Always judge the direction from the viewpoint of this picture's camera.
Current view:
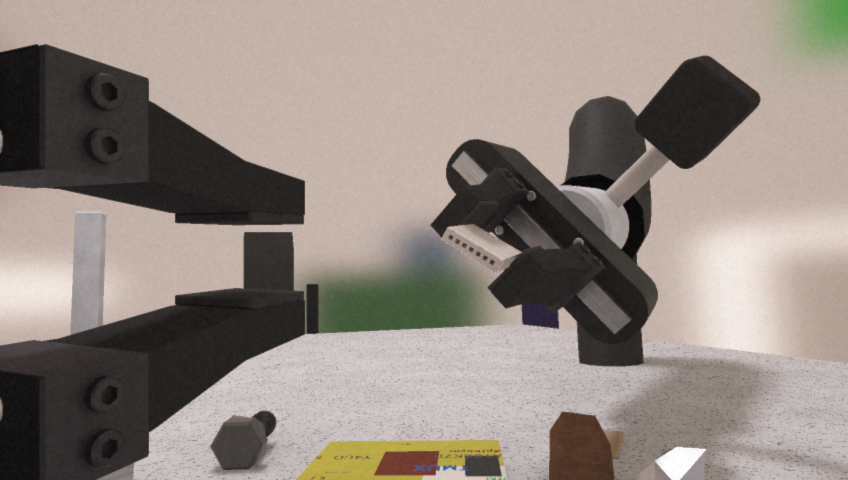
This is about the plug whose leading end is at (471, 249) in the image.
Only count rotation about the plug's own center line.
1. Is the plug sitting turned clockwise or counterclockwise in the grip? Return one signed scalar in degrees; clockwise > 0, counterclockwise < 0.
-16
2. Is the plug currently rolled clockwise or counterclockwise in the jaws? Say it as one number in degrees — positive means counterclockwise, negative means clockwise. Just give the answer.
16
